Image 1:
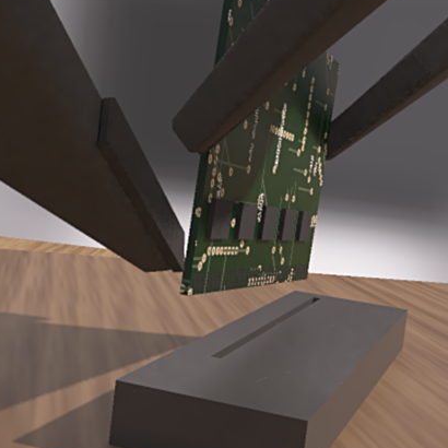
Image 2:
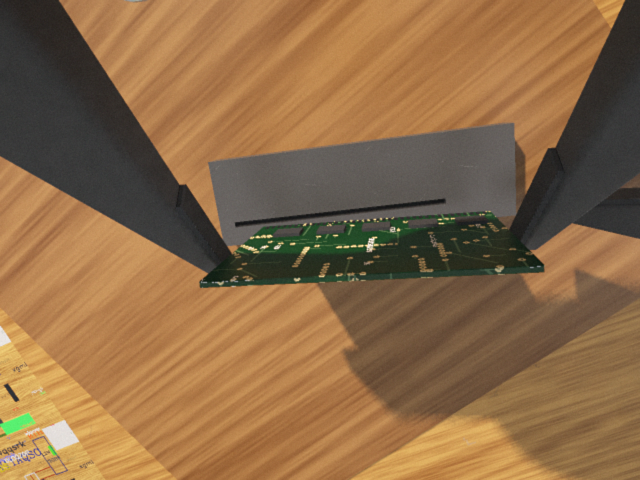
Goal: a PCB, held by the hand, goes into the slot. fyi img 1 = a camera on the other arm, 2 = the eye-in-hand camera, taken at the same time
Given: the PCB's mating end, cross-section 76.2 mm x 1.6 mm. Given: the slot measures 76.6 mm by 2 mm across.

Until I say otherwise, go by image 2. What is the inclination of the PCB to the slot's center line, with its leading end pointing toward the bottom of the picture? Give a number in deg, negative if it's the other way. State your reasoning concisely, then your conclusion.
Leading end at (371, 221)
50 mm back along its center line: (361, 269)
If it were straight, that would be at (379, 269)
The difference has a component of 0.9 px toward the bottom of the picture
At about 4.08 px/mm, that's 0.9 / 4.08 = 0.2 mm
Its tail end leans asin(0.2 / 50) = 0° that way
So: 0

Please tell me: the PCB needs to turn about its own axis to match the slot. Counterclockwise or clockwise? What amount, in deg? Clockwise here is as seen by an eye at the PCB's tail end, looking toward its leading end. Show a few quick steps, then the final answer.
Across its leading end, its midline runs from (268, 228) to (484, 213)
Matched to the slot, that would run from (268, 230) to (484, 210)
So it's rolled about 1° clockwise
So: counterclockwise, 1°

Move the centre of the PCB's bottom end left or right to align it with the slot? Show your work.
Leading end at (371, 221), slot at (337, 213)
Gap along the axis ≈ 9.6 mm
Pushed straight in, it lands at (370, 215)
Its miss has a component of 33.2 px right
Scale that way ≈ 2.78 px/mm
Offset = 33.2 / 2.78 = 11.9 mm
So: left

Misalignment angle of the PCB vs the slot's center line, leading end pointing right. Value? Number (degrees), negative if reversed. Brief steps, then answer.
Leading end at (371, 221)
50 mm back along its center line: (361, 269)
If it were straight, that would be at (379, 269)
The difference has a component of 17.6 px left
At about 4.33 px/mm, that's 17.6 / 4.33 = 4.1 mm
Its tail end leans asin(4.1 / 50) = 5° that way, so its leading end points right
So: 5
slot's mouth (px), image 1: (276, 321)
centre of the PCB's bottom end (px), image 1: (256, 285)
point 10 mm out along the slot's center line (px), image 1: (281, 278)
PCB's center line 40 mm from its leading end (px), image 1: (284, 98)
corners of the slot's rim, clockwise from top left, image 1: (212, 354), (312, 297), (319, 299), (223, 357)
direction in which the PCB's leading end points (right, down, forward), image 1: [-0.15, 0.99, 0.00]
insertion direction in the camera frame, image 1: [-0.12, 0.99, 0.08]
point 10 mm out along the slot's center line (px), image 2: (336, 219)
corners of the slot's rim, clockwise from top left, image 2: (237, 221), (441, 198), (442, 204), (238, 227)
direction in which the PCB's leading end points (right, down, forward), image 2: [0.16, -0.26, 0.95]
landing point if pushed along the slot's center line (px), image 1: (250, 329)
